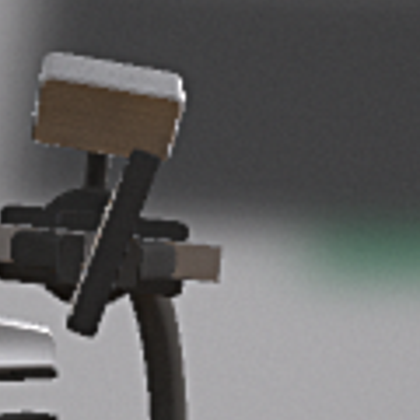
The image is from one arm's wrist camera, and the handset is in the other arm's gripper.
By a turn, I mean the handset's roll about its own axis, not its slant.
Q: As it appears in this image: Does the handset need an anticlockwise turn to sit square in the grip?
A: yes
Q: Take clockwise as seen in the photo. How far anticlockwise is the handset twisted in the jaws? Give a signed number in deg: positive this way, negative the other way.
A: -15
